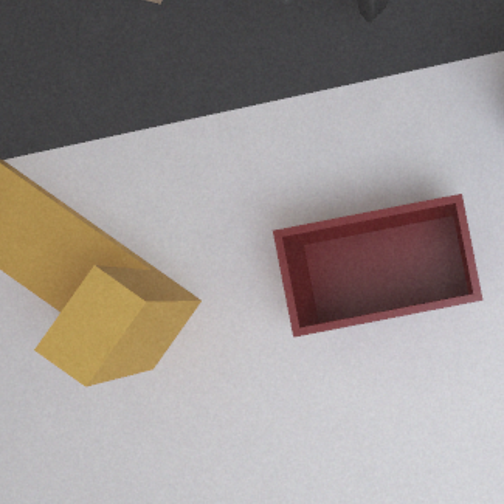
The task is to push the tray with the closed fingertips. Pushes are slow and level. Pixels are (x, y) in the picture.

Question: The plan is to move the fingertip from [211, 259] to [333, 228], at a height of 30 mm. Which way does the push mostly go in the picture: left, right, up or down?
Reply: right

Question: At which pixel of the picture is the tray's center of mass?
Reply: [383, 268]

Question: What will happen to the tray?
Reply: It slides, and turns clockwise by about 20° (seen from above).
